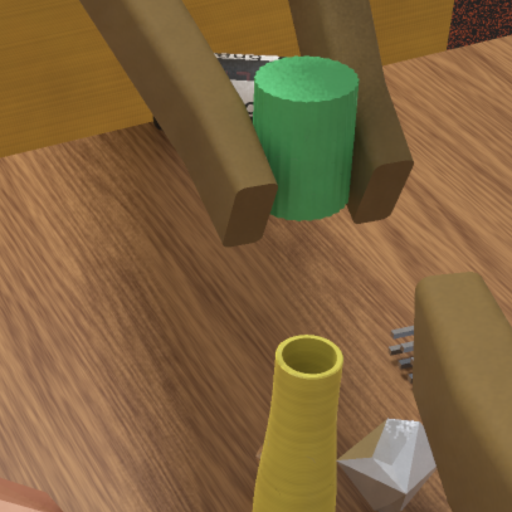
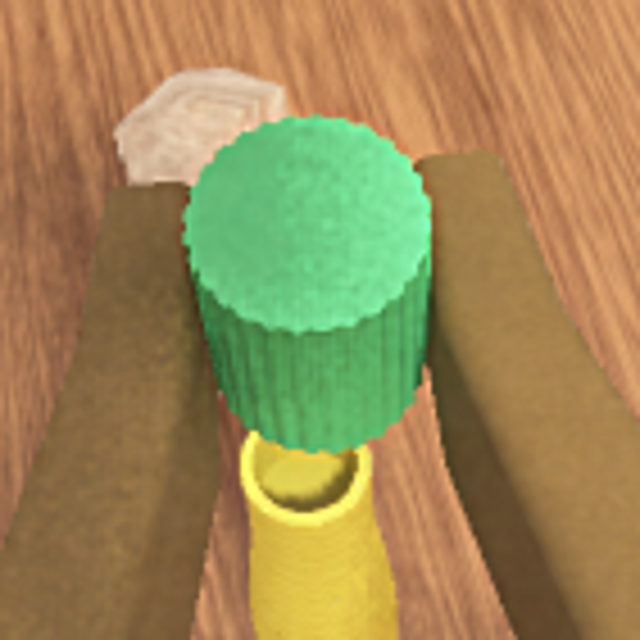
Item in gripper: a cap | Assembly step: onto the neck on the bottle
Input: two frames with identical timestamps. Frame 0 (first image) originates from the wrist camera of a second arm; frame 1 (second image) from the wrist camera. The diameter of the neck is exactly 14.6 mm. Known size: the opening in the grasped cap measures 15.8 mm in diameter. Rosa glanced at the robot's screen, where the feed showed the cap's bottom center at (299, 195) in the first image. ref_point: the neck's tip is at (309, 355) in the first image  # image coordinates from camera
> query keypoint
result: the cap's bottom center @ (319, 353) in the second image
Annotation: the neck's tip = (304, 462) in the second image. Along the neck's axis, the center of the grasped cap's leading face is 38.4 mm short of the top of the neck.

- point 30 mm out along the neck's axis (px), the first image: (321, 243)
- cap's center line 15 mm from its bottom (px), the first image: (303, 128)
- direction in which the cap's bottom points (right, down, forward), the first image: [0.04, 0.81, 0.58]
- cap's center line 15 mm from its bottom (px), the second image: (312, 280)
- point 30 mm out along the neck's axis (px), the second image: (288, 338)
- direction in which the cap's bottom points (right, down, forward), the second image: [0.11, 0.50, 0.86]
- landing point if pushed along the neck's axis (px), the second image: (335, 512)
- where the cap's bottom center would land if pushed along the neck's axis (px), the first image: (286, 340)
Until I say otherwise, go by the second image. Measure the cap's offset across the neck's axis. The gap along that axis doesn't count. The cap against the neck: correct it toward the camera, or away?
away
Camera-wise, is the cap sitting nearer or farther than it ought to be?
nearer
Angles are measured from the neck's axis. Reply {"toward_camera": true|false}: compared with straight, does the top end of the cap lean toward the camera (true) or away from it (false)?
{"toward_camera": true}
